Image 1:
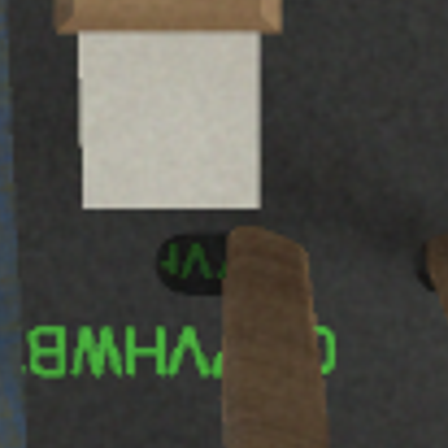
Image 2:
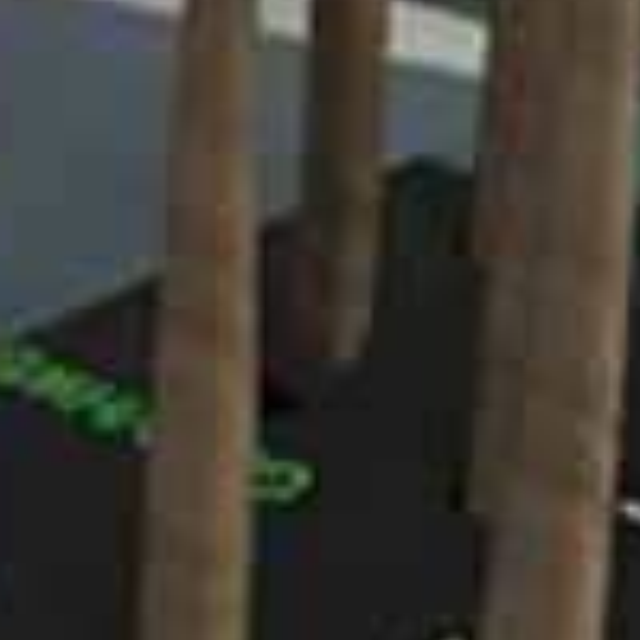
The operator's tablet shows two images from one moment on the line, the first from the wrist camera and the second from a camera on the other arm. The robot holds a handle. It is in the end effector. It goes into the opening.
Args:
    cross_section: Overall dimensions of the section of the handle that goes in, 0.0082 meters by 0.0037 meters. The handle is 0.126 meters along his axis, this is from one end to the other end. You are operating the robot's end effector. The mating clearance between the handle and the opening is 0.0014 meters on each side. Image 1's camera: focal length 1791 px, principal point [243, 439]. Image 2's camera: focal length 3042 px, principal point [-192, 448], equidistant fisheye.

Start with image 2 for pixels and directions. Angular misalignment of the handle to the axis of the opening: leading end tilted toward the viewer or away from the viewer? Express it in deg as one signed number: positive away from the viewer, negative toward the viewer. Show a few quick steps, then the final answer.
Leading end at [328, 356]
20 mm back along its center line: [342, 122]
If it were straight, that would be at [342, 122]
The difference has a component of 0.0 px away from the viewer
At about 4.85 px/mm, that's 0.0 / 4.85 = 0.0 mm
Its tail end leans asin(0.0 / 20) = 0° that way
=> 0
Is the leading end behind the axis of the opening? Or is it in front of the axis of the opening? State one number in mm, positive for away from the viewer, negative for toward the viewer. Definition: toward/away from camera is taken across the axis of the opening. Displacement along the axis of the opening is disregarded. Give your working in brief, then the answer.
Image 2: leading end at [328, 356], opening at [240, 392]
Image 1: leading end at [266, 241], opening at [207, 264]
Let g be the gap along the axis, d the offset away from image 2's camera, and s the offset to the right in image 2
s ≈ 6.9 mm
In image 2 it looks 3.2 mm out along the axis: 0.89 g + 0.45 d - 0.01 s = 3.2
In image 1 it looks -2.7 mm out along the axis: 0.26 g - 0.72 d - 0.64 s = -2.7
Solving: g = 4.1 mm, d = -0.9 mm
=> -0.9
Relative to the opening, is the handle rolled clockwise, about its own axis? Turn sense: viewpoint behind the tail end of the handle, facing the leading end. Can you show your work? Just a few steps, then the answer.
Across its leading end, its midline runs from [316, 358] to [340, 353]
Matched to the opening, that would run from [319, 360] to [336, 351]
So it's rolled about 20° clockwise
=> yes
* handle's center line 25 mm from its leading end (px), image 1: [269, 312]
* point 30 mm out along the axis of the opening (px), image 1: [201, 353]
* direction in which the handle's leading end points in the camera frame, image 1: [0.00, -0.35, 0.94]
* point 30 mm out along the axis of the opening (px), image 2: [257, 41]
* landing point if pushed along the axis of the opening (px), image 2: [325, 402]
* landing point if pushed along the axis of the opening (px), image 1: [265, 231]
